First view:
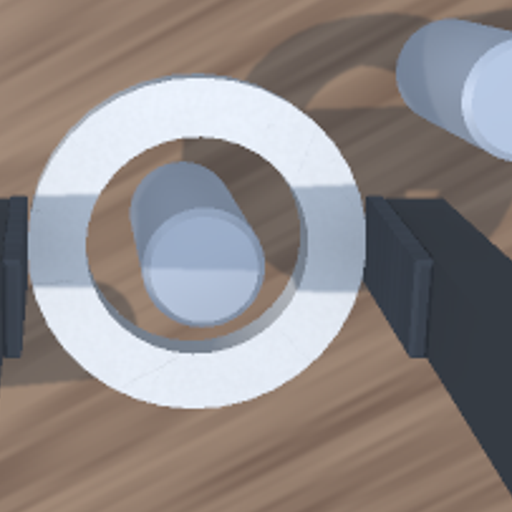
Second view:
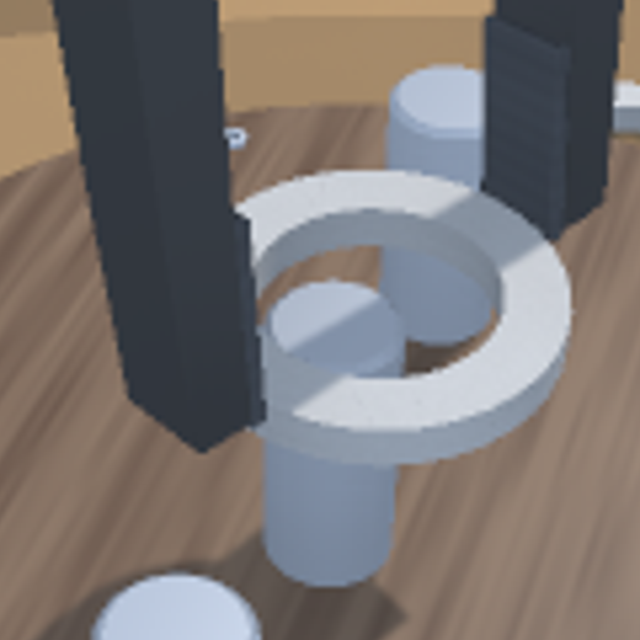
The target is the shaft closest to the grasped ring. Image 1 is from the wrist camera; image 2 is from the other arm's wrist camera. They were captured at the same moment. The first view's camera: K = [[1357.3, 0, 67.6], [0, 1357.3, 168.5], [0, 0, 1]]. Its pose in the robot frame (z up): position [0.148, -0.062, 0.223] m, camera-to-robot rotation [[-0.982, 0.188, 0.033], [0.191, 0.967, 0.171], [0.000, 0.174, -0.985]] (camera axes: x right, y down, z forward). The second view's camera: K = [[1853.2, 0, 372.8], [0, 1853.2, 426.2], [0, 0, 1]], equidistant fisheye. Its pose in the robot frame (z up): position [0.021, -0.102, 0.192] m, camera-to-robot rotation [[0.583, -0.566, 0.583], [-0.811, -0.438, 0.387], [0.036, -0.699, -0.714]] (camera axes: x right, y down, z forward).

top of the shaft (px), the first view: (204, 269)
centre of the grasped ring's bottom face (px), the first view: (192, 236)
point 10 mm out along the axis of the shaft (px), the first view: (212, 291)
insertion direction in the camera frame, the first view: [0.00, -0.17, 0.98]
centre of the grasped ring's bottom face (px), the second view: (375, 327)
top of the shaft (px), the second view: (334, 322)
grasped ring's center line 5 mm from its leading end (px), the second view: (377, 291)
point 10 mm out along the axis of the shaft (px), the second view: (336, 250)
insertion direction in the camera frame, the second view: [-0.04, 0.70, 0.71]
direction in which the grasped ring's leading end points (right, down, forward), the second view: [-0.04, 0.70, 0.72]
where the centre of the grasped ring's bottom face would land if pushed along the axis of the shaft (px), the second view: (375, 337)
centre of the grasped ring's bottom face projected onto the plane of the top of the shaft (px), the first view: (191, 234)
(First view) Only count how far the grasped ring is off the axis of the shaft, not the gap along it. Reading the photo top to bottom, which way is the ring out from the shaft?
Toward the top
